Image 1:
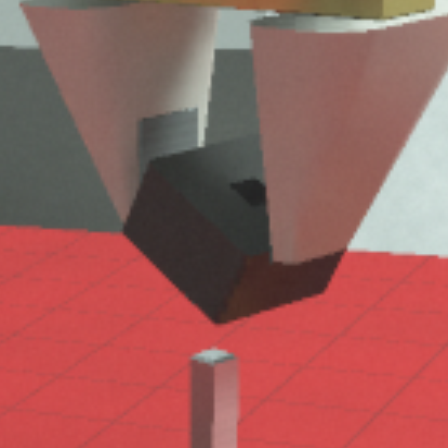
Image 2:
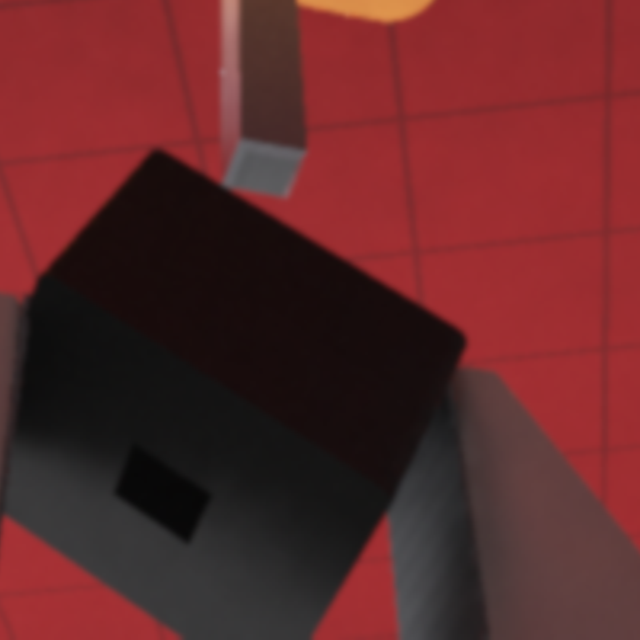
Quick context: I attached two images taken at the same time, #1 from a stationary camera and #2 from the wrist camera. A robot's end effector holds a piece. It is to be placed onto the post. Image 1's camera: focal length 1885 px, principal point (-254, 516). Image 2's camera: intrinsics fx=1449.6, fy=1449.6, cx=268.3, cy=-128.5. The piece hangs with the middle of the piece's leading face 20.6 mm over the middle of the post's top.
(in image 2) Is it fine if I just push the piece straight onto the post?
Not yet. Swing the piece's back end 27° right and 10° to the far side, pivoting on its leading end. Move the piece 1.1 mm right and 1.4 mm to the near side. Then push it straight on.
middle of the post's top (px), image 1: (214, 354)
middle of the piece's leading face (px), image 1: (222, 261)
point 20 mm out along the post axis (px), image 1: (214, 265)
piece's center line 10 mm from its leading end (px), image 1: (239, 225)
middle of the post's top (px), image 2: (264, 174)
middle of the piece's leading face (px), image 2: (258, 347)
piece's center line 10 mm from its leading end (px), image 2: (209, 421)
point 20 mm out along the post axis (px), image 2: (269, 332)
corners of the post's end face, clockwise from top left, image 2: (245, 151), (298, 160), (282, 197), (230, 187)
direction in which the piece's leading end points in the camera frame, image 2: [0.43, -0.41, 0.80]
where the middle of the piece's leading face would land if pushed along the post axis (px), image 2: (254, 183)
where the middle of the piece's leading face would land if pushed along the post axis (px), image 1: (221, 352)
